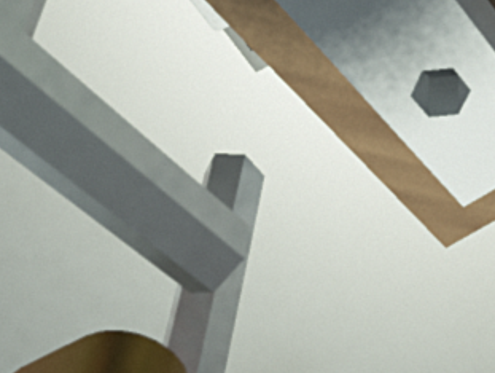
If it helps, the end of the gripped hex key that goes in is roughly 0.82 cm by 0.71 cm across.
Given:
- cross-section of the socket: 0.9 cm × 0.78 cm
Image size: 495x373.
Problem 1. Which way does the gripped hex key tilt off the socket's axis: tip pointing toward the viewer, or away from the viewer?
toward
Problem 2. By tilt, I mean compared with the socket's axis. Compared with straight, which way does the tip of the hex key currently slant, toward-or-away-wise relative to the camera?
Toward the camera
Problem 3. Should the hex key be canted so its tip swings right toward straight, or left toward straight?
Left
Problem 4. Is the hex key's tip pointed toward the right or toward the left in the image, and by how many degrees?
Toward the right, 3°
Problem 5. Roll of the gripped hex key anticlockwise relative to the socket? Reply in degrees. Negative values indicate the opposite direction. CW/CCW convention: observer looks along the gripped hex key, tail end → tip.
-7
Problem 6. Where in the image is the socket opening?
(440, 93)
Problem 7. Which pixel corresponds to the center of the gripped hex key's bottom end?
(235, 172)
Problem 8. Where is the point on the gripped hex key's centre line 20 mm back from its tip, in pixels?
(209, 285)
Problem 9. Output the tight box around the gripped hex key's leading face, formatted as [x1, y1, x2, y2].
[210, 153, 260, 189]
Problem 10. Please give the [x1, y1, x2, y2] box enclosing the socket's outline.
[411, 67, 469, 117]
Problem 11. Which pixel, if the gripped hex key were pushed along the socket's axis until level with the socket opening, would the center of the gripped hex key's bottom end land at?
(250, 82)
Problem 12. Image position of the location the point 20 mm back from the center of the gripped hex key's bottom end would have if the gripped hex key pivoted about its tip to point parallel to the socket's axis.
(217, 279)
